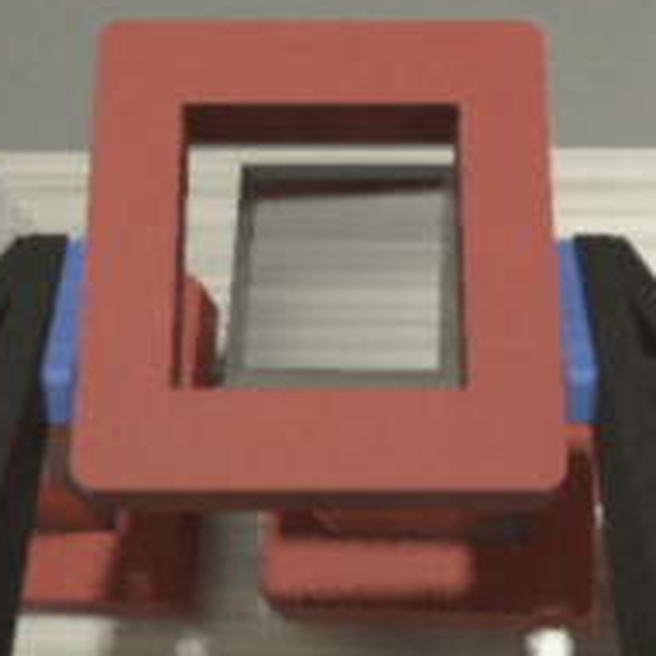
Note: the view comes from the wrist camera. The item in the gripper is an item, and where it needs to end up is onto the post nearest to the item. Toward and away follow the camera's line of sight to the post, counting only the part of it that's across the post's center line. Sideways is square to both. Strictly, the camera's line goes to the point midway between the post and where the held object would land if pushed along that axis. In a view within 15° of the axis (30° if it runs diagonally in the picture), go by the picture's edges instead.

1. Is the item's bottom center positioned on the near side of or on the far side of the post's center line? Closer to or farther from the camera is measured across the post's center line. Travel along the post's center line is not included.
near side
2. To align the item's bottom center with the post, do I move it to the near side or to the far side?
far side
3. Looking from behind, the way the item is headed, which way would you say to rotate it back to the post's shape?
Clockwise.
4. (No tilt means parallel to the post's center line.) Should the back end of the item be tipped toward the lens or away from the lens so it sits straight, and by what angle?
Away from the lens, 7°
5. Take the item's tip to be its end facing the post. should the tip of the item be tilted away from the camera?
no
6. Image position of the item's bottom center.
[320, 277]
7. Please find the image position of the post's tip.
[344, 271]
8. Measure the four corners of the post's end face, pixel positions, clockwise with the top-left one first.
[258, 178], [443, 178], [437, 369], [243, 367]
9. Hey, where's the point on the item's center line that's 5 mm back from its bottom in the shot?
[320, 259]
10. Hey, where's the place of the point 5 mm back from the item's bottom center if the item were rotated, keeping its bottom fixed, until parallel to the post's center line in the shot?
[308, 256]
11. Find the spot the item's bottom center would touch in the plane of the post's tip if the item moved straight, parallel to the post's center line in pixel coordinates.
[341, 315]
